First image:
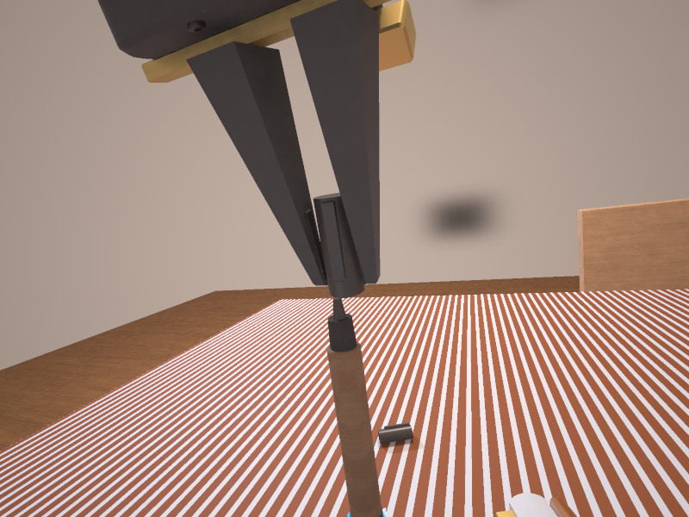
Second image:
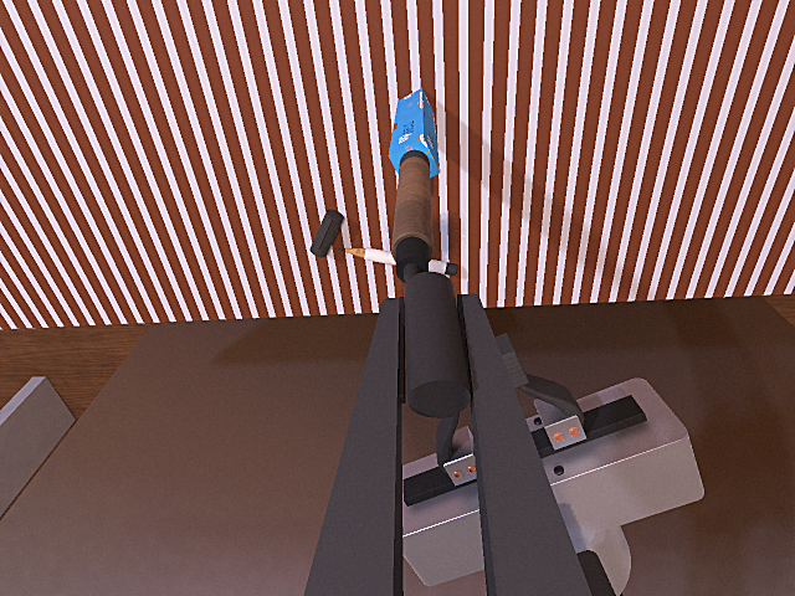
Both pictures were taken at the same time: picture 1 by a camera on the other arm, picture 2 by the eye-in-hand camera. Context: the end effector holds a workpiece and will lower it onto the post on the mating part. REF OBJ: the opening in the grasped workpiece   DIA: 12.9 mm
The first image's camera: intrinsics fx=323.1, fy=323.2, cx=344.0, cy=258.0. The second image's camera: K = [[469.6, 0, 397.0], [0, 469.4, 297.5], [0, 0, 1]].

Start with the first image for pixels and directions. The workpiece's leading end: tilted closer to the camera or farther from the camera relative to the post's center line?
farther
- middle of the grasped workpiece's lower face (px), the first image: (347, 290)
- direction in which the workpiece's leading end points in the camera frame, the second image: [-0.01, -0.68, 0.74]
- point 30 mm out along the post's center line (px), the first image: (327, 228)
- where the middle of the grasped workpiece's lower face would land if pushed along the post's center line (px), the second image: (428, 284)
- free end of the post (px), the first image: (337, 298)
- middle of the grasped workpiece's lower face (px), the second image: (428, 290)
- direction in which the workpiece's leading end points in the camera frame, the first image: [0.14, 0.95, 0.29]

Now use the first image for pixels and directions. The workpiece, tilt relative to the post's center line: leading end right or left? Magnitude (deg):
1 deg right

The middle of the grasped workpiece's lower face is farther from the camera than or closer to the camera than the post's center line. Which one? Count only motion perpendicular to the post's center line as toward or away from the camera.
closer

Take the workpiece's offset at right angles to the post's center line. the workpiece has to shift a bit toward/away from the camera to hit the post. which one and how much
away, 2.2 mm
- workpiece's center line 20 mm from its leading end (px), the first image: (340, 245)
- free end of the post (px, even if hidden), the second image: (411, 285)
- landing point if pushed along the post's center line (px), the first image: (348, 297)
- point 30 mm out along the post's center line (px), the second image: (410, 347)
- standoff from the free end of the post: 3.2 mm
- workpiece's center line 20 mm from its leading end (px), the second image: (433, 338)
